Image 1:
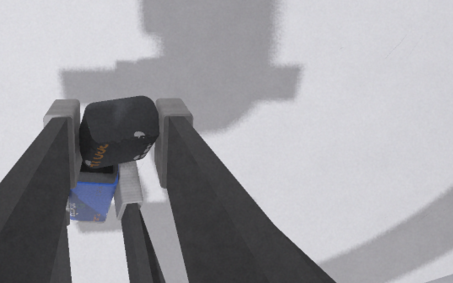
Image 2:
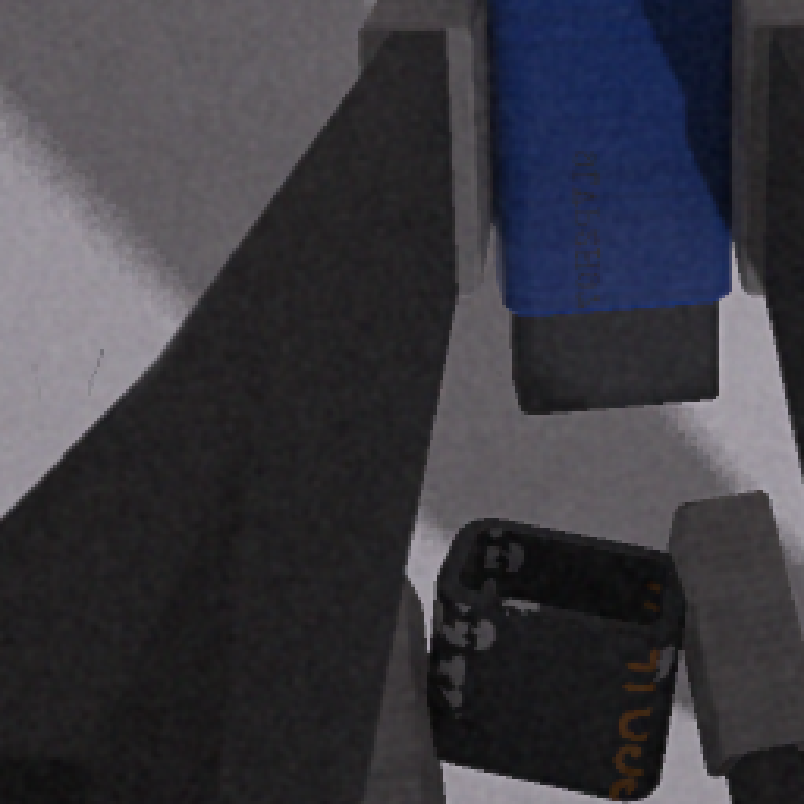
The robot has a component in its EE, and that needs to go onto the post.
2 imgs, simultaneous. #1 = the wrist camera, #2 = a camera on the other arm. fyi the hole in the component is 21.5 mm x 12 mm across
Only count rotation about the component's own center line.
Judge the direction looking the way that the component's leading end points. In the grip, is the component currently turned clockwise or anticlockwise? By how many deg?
Anticlockwise, 17°
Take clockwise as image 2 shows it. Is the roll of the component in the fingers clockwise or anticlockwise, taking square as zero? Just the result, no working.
Clockwise
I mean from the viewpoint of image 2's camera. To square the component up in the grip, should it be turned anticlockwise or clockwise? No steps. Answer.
Anticlockwise
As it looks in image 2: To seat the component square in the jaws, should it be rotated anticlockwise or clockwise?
Anticlockwise
